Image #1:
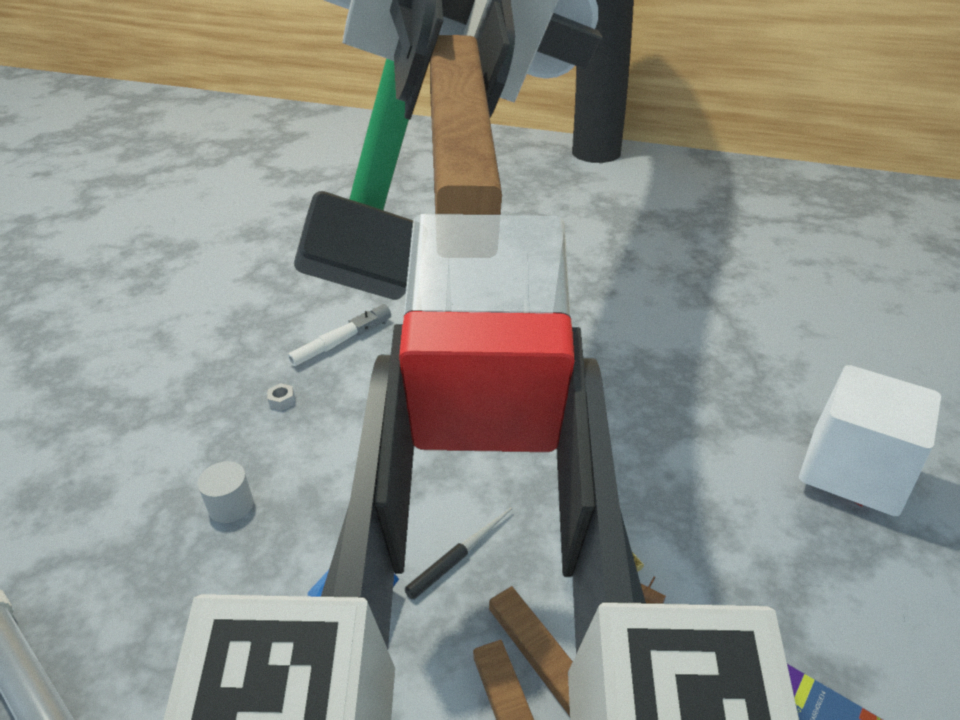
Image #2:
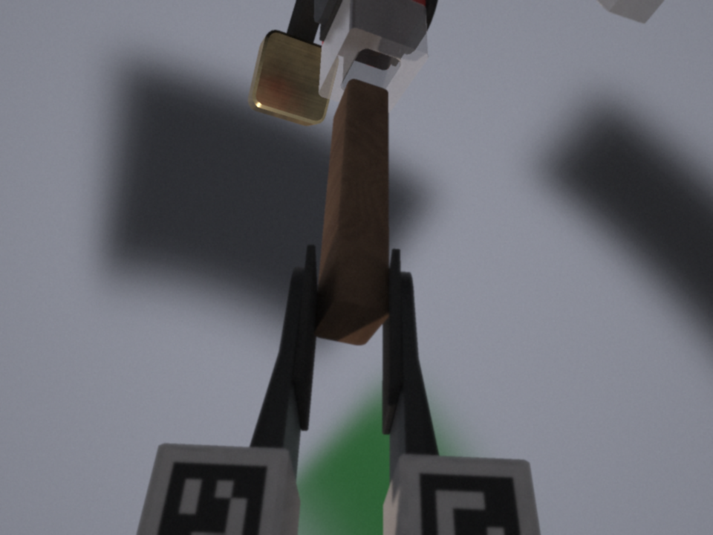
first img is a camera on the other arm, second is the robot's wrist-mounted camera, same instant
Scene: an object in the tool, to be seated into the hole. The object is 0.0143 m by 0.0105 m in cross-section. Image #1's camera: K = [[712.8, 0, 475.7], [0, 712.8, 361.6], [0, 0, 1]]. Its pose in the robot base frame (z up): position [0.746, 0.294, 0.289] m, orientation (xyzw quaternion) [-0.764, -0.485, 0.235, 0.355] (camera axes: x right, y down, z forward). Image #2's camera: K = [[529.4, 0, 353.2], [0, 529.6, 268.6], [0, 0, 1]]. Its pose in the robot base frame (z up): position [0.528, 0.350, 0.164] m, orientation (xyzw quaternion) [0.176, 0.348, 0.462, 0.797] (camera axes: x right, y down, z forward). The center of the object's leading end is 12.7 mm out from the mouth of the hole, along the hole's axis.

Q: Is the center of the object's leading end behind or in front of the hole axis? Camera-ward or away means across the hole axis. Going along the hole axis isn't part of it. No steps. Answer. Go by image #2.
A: in front

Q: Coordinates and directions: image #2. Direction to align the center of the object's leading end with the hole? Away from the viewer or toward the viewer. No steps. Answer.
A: away

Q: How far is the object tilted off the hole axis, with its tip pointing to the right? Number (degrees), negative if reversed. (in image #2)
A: 1

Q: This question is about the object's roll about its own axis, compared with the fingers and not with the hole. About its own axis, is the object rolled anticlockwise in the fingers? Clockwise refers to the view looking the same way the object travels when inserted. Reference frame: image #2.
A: no

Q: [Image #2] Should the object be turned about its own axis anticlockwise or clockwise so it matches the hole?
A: clockwise

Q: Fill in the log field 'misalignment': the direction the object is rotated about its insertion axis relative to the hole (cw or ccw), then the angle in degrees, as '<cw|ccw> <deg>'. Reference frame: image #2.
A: ccw 3

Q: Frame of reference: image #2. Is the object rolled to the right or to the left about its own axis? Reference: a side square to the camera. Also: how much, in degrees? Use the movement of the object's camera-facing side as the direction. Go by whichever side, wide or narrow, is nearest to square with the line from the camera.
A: right, 18°

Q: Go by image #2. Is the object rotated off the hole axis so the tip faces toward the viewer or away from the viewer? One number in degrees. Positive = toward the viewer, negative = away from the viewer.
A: -11

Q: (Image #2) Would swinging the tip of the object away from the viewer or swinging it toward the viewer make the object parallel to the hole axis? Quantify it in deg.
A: toward, 11°
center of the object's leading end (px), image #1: (468, 223)
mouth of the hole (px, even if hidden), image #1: (488, 275)
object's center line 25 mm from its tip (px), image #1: (461, 148)
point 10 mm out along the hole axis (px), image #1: (488, 229)
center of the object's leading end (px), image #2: (360, 106)
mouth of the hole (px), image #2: (370, 76)
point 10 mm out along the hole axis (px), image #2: (370, 105)
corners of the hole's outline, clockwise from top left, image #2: (362, 47), (404, 62), (378, 101), (339, 88)
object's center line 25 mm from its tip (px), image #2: (356, 177)
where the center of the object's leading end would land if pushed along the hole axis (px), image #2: (361, 68)
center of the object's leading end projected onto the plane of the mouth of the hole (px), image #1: (466, 281)
